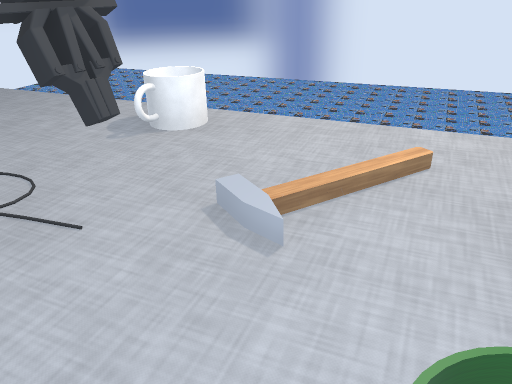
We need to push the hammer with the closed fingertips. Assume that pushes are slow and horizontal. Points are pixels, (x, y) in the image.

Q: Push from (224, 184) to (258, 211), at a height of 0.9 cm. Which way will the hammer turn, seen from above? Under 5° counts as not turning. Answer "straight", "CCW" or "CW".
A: CCW
